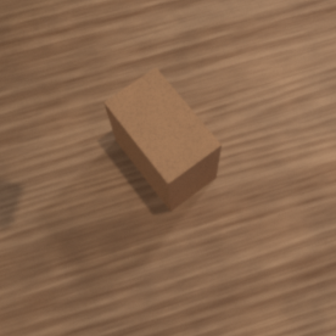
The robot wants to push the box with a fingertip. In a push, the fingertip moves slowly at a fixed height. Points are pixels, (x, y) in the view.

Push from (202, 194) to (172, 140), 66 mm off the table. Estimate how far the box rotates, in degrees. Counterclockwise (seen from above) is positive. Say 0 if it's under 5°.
0
